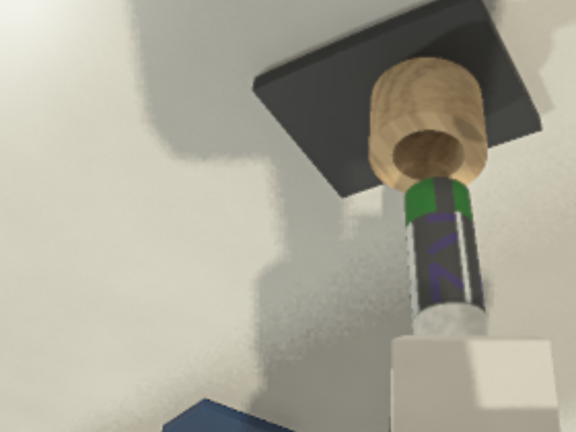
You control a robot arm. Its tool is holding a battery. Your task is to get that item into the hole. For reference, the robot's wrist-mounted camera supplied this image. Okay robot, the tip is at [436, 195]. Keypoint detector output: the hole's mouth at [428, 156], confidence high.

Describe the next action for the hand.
Tilt the battery's back end 2.8° to the left and 4.4° nearer to the camera, pivoting on its tip. Shift the battery 1.1 mm to the left and 2.3 mm further from the camera. Then push it straight in.
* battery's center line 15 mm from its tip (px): [445, 276]
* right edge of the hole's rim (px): [464, 154]
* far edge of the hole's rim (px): [429, 181]
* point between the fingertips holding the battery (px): [457, 397]
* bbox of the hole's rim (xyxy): [392, 129, 464, 181]
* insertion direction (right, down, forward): [0.00, -0.78, 0.63]
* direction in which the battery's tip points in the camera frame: [-0.05, -0.82, 0.57]
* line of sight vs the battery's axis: 52.3°
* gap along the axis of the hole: 11.3 mm
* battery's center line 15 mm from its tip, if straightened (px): [439, 272]
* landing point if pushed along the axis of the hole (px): [434, 146]
